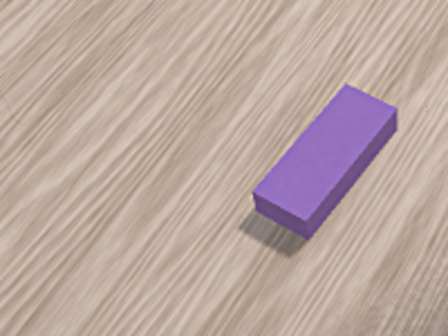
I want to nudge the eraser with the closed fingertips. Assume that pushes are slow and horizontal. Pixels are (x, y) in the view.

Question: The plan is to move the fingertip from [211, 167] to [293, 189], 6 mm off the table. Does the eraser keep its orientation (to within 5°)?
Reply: No.
